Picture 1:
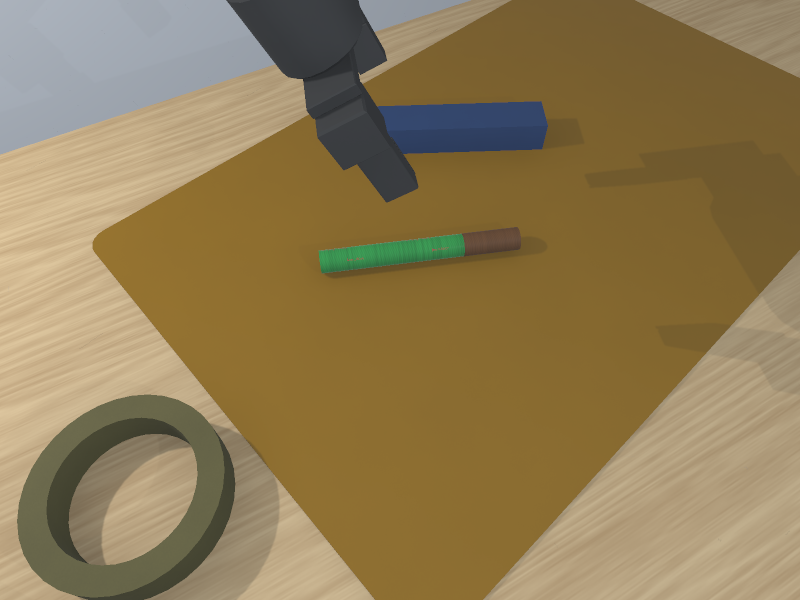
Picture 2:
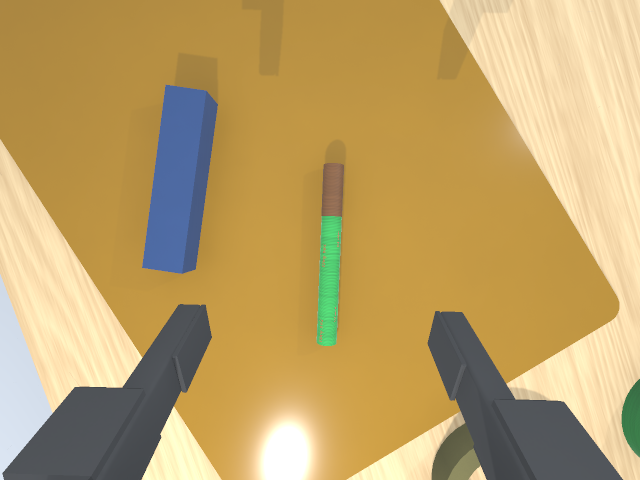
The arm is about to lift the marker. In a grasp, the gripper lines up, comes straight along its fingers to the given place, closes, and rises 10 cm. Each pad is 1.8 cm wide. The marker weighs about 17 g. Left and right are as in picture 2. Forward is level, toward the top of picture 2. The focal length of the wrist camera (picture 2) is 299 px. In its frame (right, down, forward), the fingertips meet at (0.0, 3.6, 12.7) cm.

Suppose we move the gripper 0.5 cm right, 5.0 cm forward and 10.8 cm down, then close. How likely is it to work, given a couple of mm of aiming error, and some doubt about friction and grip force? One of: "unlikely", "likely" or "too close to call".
likely
